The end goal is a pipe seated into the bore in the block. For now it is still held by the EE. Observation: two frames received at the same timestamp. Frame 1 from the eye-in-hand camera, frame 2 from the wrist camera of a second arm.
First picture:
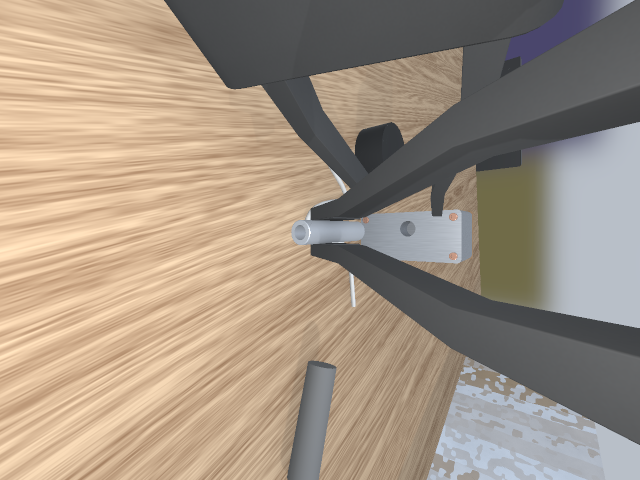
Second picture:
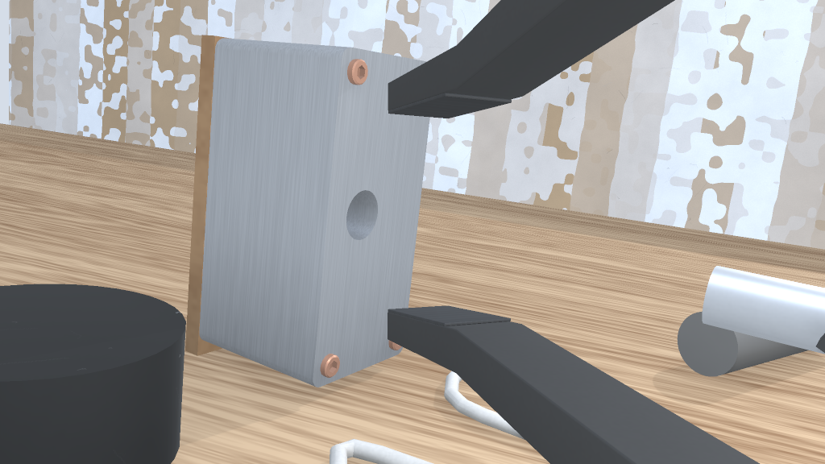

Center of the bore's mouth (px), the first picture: (407,228)
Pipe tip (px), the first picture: (356,231)
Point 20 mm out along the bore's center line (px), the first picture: (398,228)
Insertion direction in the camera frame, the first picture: [0.61, -0.04, 0.80]
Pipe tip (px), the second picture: (710,294)
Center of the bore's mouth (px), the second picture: (362,215)
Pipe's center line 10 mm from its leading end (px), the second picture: (765,307)
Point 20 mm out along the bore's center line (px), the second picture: (426,230)
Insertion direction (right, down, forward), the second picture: [-0.82, -0.19, 0.53]
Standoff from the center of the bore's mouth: 86 mm
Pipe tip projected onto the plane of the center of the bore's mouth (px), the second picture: (364,214)
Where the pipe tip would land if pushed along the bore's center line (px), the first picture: (407,229)
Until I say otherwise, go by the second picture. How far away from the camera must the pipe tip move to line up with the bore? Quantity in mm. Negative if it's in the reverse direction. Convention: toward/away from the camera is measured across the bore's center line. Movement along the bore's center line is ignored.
-1
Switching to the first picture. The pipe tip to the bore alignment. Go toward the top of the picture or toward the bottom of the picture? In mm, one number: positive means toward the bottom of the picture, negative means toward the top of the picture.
-1
